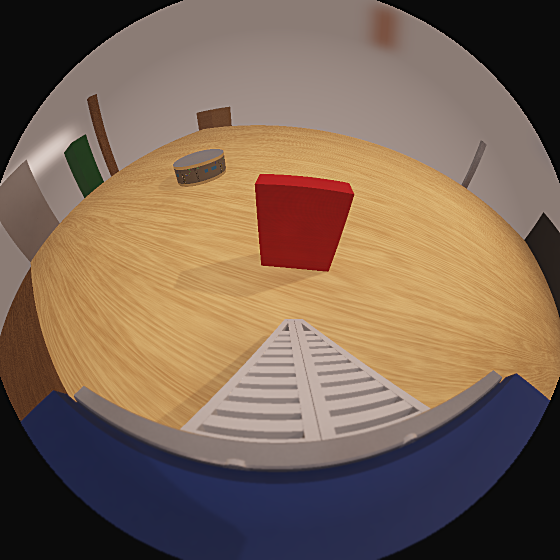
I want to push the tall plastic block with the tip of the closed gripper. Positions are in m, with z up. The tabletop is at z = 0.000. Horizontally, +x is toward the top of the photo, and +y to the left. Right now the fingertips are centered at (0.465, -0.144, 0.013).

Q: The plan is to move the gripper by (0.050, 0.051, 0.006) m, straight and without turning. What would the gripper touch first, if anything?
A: Nothing

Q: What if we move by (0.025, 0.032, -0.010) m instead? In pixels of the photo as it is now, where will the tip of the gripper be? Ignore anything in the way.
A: (245, 293)

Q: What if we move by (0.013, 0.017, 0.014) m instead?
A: (264, 290)

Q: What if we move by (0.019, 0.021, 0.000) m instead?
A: (258, 294)

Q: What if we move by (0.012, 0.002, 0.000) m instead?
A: (290, 304)
